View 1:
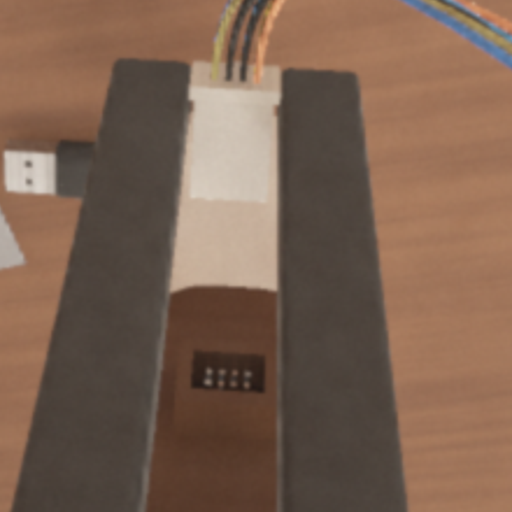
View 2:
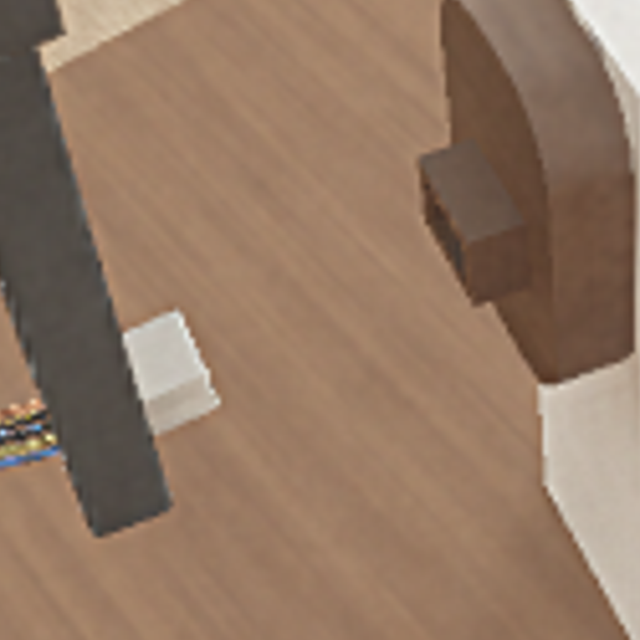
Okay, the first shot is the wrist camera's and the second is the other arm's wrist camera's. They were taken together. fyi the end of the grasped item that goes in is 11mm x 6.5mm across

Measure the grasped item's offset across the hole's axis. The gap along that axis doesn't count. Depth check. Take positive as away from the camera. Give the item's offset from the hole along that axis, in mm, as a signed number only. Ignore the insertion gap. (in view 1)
+4.5
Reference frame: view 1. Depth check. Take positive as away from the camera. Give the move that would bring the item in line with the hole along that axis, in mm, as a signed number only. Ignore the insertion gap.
-4.5
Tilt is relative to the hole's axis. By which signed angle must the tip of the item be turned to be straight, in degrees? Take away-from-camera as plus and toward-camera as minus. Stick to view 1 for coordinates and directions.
+7°
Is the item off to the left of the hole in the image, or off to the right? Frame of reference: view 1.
It's off to the left.
